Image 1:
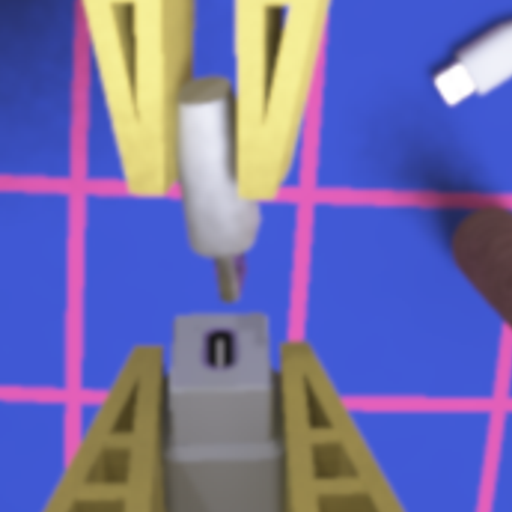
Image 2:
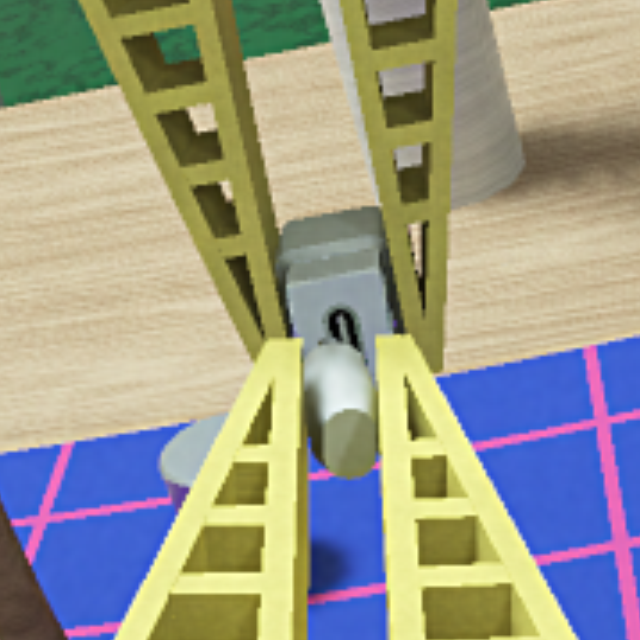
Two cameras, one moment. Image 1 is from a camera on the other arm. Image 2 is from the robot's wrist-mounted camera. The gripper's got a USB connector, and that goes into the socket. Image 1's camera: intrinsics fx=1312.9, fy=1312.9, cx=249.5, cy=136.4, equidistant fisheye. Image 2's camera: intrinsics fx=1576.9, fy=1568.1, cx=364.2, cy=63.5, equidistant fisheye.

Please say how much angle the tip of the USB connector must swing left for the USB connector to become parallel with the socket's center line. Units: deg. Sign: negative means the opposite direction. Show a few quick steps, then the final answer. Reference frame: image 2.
Tip at [329, 368]
20 mm back along its center line: [345, 426]
If it were straight, that would be at [327, 438]
The difference has a component of 17.2 px right
At about 9.32 px/mm, that's 17.2 / 9.32 = 1.8 mm
Its tail end leans asin(1.8 / 20) = 5° that way, so its tip points left
Final answer: -5
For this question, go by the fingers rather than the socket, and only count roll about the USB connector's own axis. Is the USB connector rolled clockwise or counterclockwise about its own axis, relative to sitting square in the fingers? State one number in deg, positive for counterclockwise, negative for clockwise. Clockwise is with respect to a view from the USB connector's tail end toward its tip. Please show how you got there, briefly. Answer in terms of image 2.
Across its tip, its midline runs from [318, 368] to [339, 367]
Square in the fingers, that would run from [318, 368] to [339, 367]
So it's rolled about 0°
Final answer: 0
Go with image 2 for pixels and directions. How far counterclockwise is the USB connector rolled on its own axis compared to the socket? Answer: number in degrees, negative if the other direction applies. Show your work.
Across its tip, its midline runs from [318, 368] to [339, 367]
Matched to the socket, that would run from [319, 370] to [339, 366]
So it's rolled about 9° clockwise
Final answer: -9
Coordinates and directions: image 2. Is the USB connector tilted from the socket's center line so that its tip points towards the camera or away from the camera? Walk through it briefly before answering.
Tip at [329, 368]
20 mm back along its center line: [345, 426]
If it were straight, that would be at [327, 438]
The difference has a component of 11.2 px towards the camera
At about 8.34 px/mm, that's 11.2 / 8.34 = 1.3 mm
Its tail end leans asin(1.3 / 20) = 4° that way, so its tip points away from the camera
Final answer: away
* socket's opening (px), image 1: [220, 348]
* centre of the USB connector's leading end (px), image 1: [233, 285]
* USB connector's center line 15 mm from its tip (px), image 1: [216, 173]
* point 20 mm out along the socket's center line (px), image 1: [215, 200]
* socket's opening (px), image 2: [345, 342]
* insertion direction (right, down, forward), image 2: [-0.01, -0.20, 0.98]
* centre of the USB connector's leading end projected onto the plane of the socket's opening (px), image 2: [329, 340]
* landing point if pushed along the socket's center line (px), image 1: [235, 350]
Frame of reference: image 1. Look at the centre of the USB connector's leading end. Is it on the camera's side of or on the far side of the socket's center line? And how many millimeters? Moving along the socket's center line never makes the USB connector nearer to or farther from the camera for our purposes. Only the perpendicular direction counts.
0.6 mm to the camera's side
